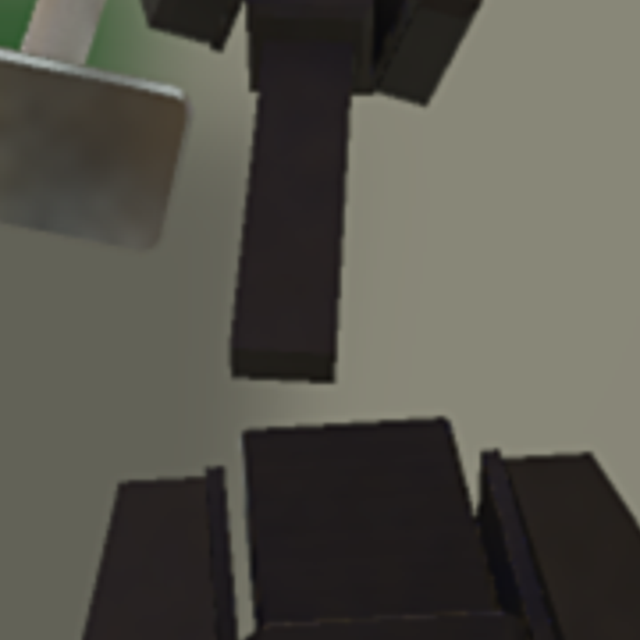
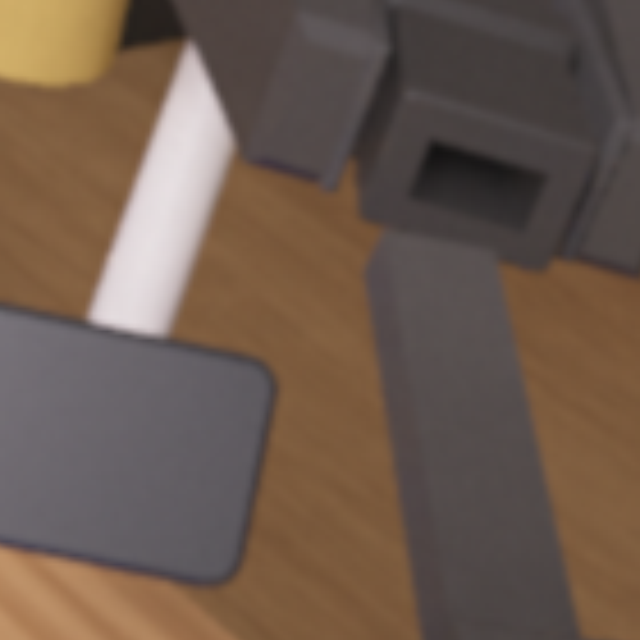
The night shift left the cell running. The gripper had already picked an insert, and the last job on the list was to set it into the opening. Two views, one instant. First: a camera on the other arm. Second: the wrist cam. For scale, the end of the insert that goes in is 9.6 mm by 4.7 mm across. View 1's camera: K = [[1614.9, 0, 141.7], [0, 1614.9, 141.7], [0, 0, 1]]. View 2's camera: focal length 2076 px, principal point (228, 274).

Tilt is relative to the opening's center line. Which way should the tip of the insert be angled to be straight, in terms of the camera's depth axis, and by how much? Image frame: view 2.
Away from the camera, 17°
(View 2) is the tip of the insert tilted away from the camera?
no
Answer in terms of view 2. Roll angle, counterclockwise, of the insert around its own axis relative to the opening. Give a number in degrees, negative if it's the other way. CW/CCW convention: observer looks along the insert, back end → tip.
0
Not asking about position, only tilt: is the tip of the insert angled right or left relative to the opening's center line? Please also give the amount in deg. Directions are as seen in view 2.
1° left
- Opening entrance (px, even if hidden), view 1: (345, 475)
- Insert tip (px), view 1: (282, 366)
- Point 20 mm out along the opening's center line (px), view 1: (320, 328)
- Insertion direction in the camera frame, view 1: [0.01, 0.53, -0.85]
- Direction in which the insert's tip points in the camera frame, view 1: [-0.13, 0.73, -0.68]
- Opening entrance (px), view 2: (477, 186)
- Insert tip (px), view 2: (428, 260)
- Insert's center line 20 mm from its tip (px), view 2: (464, 447)
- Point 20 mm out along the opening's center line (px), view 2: (501, 296)
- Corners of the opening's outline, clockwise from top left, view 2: (430, 137), (549, 174), (524, 233), (406, 197)
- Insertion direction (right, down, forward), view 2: [0.02, -0.46, 0.89]
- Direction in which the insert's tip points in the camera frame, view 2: [-0.06, -0.69, 0.72]
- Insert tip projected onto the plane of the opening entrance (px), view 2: (419, 198)
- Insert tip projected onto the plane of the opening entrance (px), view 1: (294, 455)
